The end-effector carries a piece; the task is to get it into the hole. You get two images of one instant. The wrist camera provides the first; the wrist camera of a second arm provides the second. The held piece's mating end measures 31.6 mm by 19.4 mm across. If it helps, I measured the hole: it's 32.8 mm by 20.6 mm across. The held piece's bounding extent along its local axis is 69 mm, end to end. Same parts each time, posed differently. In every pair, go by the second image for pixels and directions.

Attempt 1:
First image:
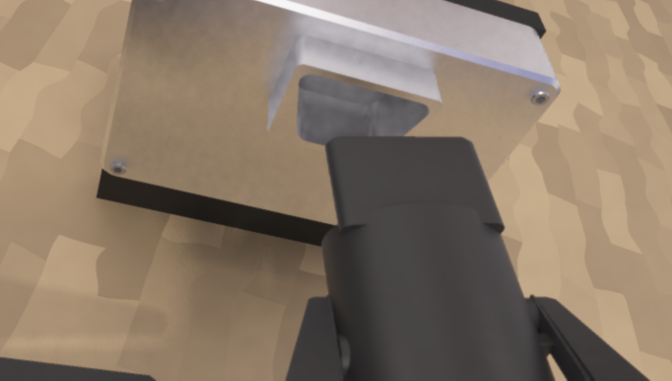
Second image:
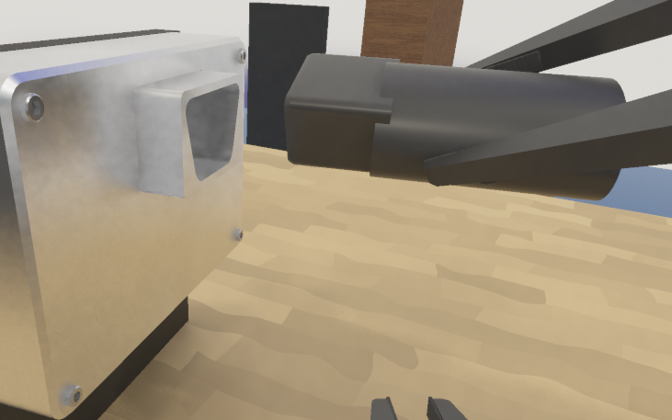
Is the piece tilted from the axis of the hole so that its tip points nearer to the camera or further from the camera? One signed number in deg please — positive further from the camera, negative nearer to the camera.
-6
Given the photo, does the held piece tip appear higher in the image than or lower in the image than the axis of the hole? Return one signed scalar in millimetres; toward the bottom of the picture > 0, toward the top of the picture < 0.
-7.2

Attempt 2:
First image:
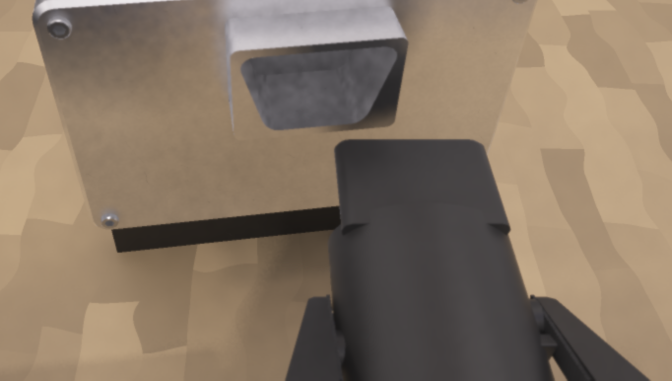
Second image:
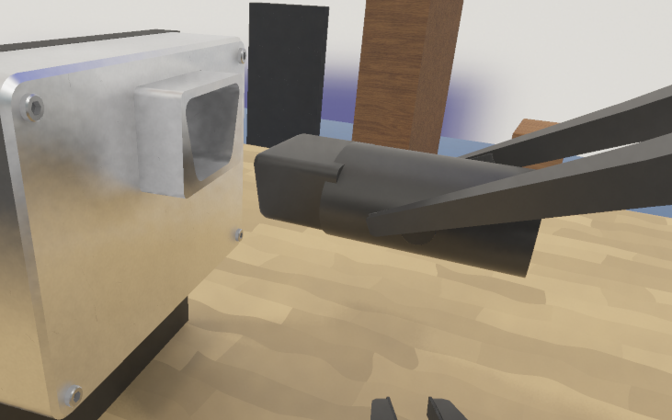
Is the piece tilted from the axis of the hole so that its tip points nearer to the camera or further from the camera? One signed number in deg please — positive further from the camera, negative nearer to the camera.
+7
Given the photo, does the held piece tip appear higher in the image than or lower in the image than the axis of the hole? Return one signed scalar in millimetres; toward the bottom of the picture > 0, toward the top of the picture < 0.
+9.2

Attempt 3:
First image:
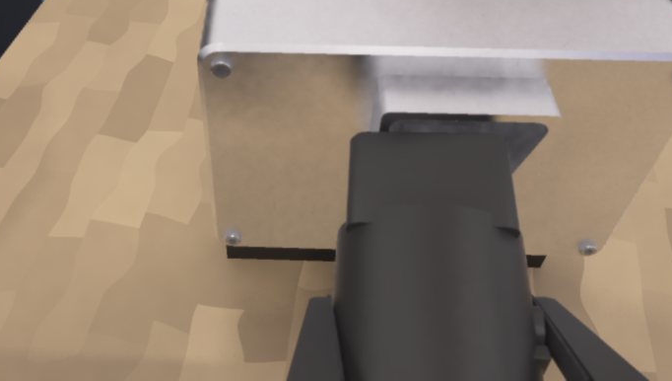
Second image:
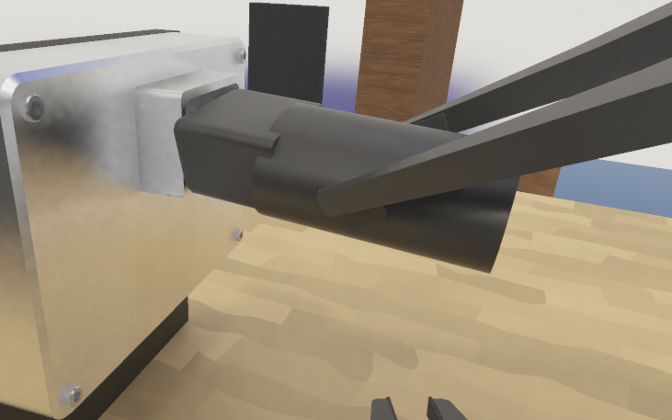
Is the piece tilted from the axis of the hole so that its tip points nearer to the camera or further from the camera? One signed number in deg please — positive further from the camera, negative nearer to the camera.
+3
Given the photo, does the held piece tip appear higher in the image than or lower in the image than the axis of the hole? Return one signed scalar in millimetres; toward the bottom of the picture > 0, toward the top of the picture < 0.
+2.4

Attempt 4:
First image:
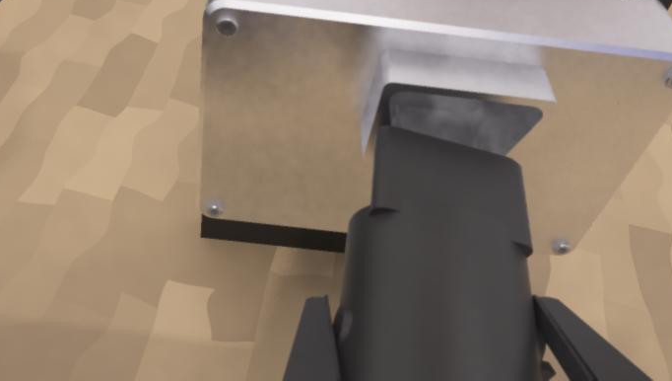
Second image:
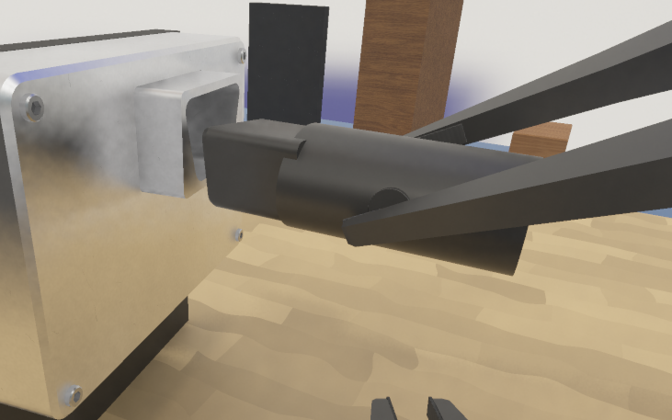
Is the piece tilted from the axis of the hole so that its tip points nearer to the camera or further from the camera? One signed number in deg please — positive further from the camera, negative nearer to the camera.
+6
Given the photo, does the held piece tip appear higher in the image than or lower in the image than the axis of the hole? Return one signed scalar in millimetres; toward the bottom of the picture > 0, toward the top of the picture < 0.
+6.5
